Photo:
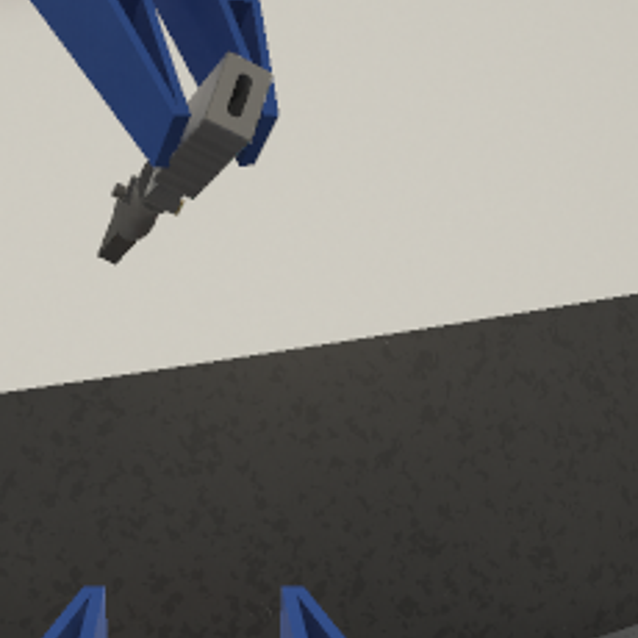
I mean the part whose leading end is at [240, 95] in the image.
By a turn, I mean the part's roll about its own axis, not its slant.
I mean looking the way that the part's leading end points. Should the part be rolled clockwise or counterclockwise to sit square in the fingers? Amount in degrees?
clockwise, 29.5°
